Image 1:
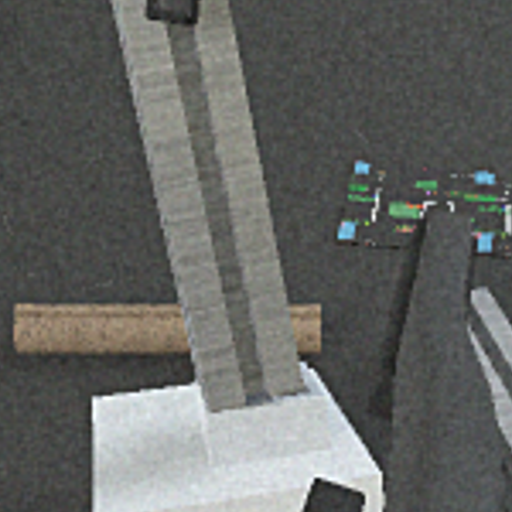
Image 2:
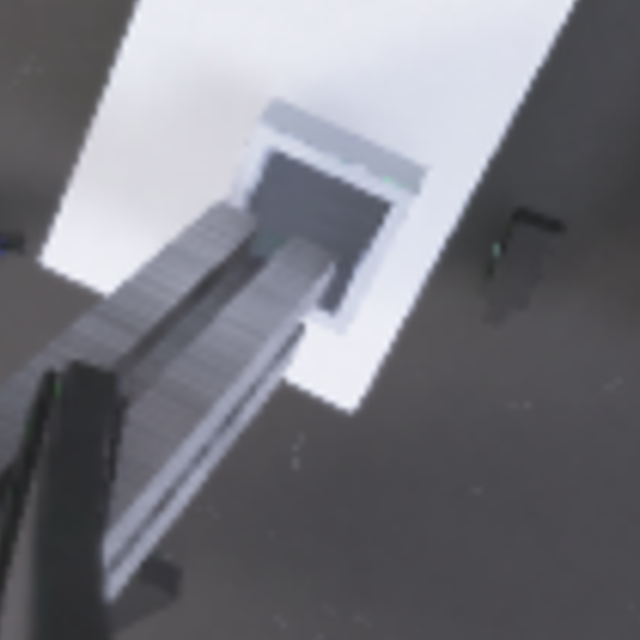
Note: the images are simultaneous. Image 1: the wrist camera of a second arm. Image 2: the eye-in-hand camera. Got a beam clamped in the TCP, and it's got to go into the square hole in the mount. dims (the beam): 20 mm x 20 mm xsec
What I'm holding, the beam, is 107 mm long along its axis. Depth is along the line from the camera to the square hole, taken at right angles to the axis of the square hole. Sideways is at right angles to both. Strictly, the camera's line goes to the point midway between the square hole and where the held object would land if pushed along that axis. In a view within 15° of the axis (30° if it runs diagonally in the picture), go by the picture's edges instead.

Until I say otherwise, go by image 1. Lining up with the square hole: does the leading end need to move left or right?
right
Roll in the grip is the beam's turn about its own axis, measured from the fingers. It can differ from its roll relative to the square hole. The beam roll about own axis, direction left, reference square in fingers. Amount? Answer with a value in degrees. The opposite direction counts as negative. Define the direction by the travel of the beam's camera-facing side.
-2.5
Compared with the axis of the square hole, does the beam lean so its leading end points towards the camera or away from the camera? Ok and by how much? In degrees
0.6° away
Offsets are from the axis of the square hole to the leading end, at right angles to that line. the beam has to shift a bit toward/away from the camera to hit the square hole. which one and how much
away, 9.8 mm
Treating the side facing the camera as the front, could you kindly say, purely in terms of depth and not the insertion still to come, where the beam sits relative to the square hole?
In front of it
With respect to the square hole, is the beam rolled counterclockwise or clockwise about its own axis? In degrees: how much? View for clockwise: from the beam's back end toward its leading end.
2.5° counterclockwise
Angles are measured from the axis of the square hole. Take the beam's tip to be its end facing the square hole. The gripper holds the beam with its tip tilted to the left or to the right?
The tip is tilted to the right.
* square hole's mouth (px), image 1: [258, 385]
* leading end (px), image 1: [250, 387]
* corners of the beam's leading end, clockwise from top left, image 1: [198, 385], [284, 363], [304, 389], [211, 413]
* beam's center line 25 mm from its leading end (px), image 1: [226, 278]
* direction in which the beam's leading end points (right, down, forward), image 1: [0.15, 0.95, 0.29]
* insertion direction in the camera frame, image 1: [0.05, 0.96, 0.26]
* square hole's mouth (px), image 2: [301, 232]
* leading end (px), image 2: [255, 284]
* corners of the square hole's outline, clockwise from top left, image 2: [266, 144], [393, 202], [335, 317], [214, 260]
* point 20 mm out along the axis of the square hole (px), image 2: [276, 280]
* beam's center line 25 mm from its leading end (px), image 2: [202, 340]
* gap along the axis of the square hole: 3.1 mm
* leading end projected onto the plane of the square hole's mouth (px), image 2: [259, 276]
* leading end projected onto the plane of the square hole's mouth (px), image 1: [251, 400]
